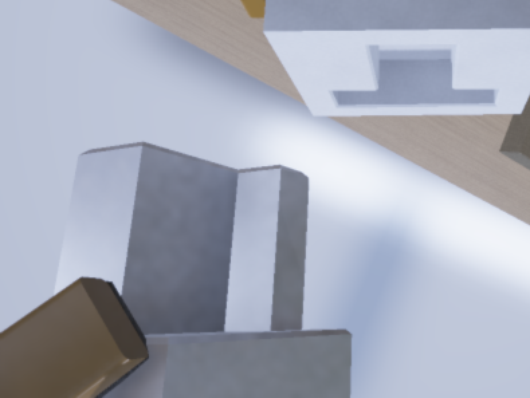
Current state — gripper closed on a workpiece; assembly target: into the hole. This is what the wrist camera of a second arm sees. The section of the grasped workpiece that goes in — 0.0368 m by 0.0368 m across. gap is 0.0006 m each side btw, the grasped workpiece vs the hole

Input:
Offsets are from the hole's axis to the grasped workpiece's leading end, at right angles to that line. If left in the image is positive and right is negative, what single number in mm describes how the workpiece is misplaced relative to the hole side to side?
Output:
+46 mm
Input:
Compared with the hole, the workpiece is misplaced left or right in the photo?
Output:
Left
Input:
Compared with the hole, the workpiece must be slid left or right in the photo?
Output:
Right
